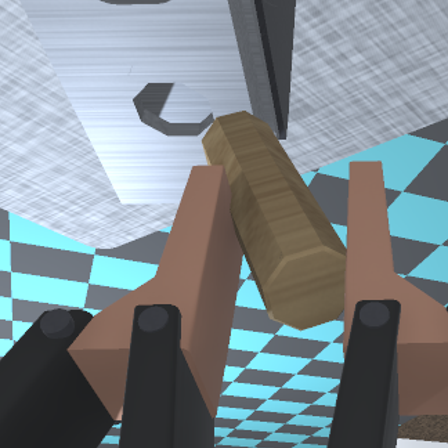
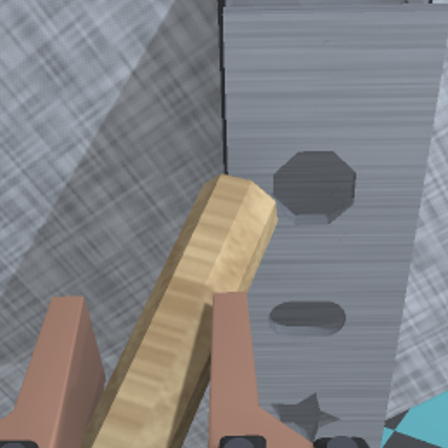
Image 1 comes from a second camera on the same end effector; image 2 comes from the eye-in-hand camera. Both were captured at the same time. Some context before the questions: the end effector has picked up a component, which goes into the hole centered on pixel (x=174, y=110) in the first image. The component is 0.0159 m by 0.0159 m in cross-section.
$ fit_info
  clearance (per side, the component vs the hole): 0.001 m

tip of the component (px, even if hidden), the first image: (237, 143)
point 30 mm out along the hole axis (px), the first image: (152, 210)
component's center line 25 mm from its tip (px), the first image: (261, 190)
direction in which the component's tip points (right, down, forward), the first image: [-0.35, -0.50, 0.79]
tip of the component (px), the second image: (241, 200)
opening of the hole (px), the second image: (313, 189)
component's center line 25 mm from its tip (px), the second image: (196, 300)
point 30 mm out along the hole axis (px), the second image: (324, 270)
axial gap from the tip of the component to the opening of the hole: 8.6 mm
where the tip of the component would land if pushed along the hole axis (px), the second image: (241, 180)
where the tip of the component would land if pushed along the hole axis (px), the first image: (241, 117)
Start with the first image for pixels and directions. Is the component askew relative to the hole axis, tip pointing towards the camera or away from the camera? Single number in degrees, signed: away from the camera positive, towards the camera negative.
+28
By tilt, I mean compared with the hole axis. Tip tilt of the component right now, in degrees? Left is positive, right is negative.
+13°
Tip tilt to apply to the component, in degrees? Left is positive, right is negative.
-13°
